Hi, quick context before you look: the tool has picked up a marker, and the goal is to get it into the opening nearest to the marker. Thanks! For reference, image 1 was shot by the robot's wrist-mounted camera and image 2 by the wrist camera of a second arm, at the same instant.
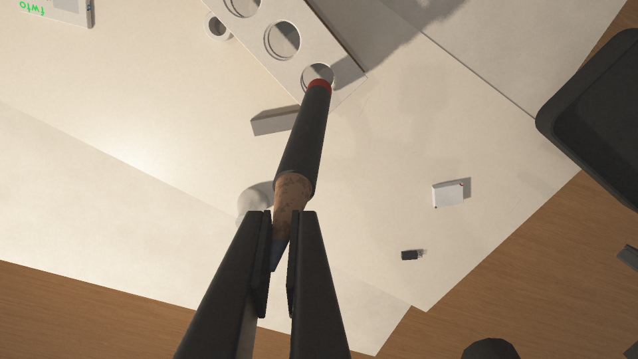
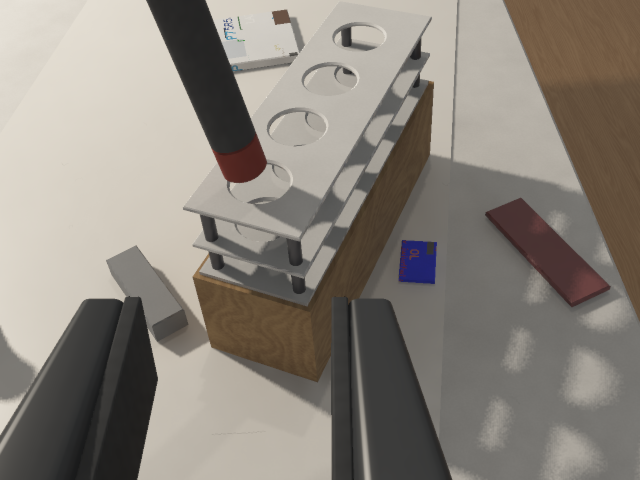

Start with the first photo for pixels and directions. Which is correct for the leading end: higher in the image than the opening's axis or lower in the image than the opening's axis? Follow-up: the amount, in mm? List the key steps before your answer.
Leading end at (319, 90), opening at (318, 81)
Gap along the axis ≈ 8.1 mm
Pushed straight in, it lands at (319, 88)
Its miss has a component of 7.2 px down in the image
Scale that way ≈ 1.54 px/mm
Offset = 7.2 / 1.54 = 4.7 mm
Answer: Lower, 4.7 mm
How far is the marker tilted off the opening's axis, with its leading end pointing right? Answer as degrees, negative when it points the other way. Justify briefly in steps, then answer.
Leading end at (319, 90)
50 mm back along its center line: (311, 122)
If it were straight, that would be at (320, 108)
The difference has a component of 9.3 px left
At about 1.93 px/mm, that's 9.3 / 1.93 = 4.8 mm
Its back end leans asin(4.8 / 50) = 6° that way, so its leading end points right
Answer: 6
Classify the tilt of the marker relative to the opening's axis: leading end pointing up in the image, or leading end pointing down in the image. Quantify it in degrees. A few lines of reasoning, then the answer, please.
Leading end at (319, 90)
50 mm back along its center line: (311, 122)
If it were straight, that would be at (320, 108)
The difference has a component of 15.3 px down in the image
At about 1.91 px/mm, that's 15.3 / 1.91 = 8.0 mm
Its back end leans asin(8.0 / 50) = 9° that way, so its leading end points up in the image
Answer: Up, 9 degrees
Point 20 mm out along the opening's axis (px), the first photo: (318, 86)
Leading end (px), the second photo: (245, 169)
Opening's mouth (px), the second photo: (259, 181)
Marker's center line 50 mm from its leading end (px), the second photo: (196, 49)
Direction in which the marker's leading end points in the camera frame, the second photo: [0.24, 0.69, 0.69]
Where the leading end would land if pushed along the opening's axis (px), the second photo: (248, 186)
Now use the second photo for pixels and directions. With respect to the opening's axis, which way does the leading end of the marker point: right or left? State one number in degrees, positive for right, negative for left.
10
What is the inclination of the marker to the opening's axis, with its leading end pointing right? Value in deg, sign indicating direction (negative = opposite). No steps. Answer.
10
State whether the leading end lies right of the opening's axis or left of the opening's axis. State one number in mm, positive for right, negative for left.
-4.3
